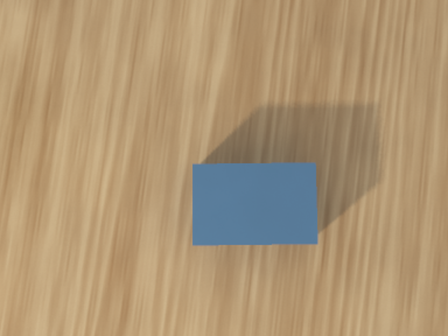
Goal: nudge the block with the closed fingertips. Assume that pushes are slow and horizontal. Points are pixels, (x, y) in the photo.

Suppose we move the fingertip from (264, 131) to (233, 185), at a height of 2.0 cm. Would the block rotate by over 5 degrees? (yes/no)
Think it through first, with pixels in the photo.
In the photo, it goes mostly down.
The center of mass is at (253, 204).
The push's line passes left of the center of mass.
Pushing down, left of the center of mass, turns it counterclockwise.
Answer: yes
